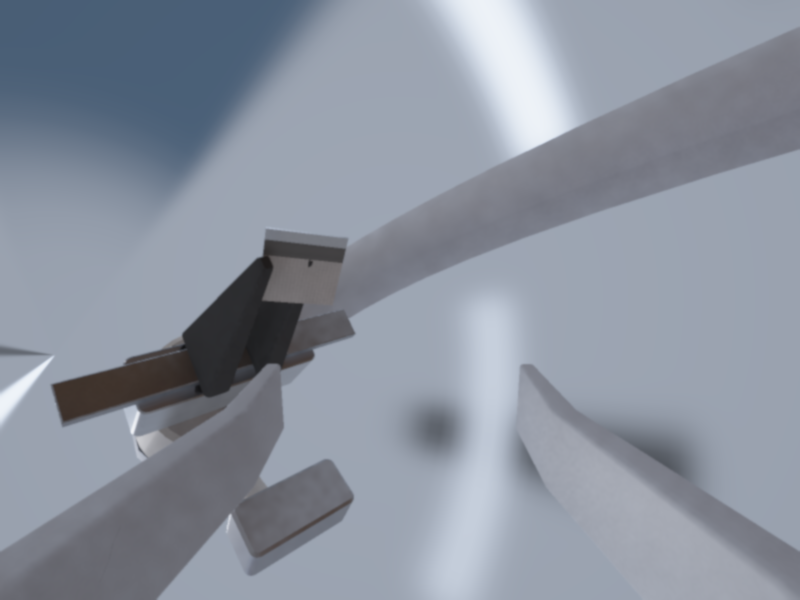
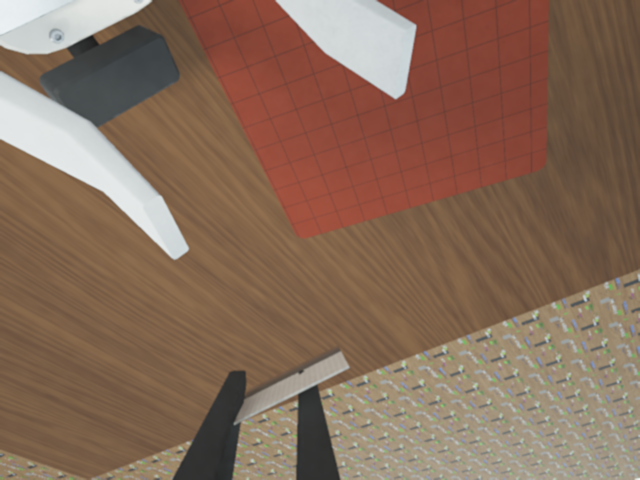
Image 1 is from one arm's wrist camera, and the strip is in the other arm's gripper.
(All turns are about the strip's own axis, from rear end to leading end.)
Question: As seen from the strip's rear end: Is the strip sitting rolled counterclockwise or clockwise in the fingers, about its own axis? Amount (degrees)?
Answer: 25.9 deg counterclockwise
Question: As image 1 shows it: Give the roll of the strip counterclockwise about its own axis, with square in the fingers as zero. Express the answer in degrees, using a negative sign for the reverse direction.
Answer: -25.9
